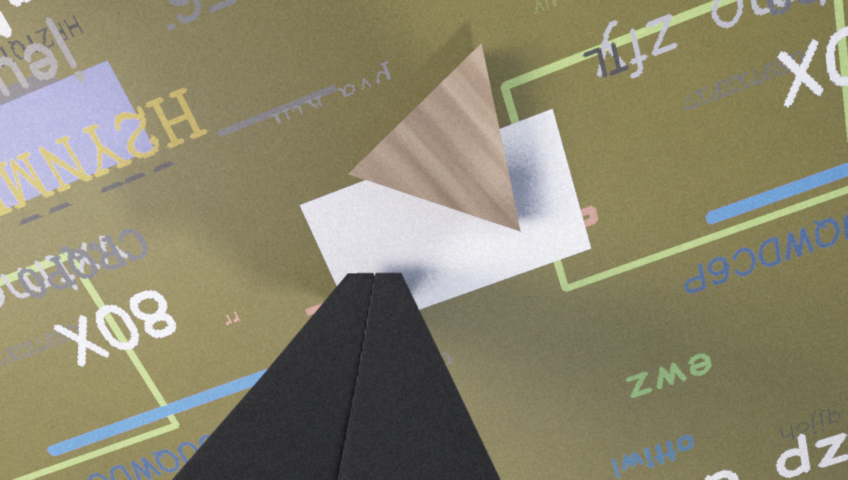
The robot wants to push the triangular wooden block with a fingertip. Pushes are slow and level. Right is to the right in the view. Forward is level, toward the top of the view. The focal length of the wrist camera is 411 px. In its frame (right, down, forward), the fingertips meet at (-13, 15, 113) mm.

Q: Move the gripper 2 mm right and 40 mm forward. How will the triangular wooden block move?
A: It slides, and turns clockwise by about 40° (seen from above).
